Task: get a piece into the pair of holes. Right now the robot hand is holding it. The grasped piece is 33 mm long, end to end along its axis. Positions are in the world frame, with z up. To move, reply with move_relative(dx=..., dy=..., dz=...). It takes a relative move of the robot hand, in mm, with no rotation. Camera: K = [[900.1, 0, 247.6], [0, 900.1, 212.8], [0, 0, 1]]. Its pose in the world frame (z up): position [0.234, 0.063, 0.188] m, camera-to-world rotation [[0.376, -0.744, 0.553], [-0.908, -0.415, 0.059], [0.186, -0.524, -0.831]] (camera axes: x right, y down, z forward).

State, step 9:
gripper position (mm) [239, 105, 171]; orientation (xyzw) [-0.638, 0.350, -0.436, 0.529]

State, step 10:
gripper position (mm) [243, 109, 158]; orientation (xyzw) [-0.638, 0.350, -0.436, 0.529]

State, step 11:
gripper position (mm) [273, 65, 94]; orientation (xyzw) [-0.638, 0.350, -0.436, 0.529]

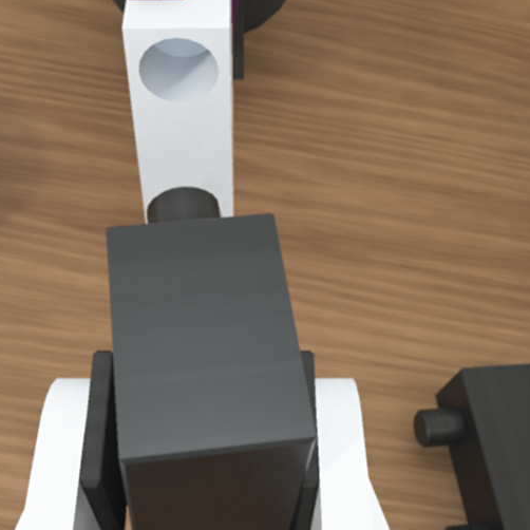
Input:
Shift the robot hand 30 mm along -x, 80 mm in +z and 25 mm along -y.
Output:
move_relative(dx=-30, dy=-25, dz=80)
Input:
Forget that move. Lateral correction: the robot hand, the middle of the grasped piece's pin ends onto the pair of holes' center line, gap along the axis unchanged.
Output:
move_relative(dx=1, dy=2, dz=8)
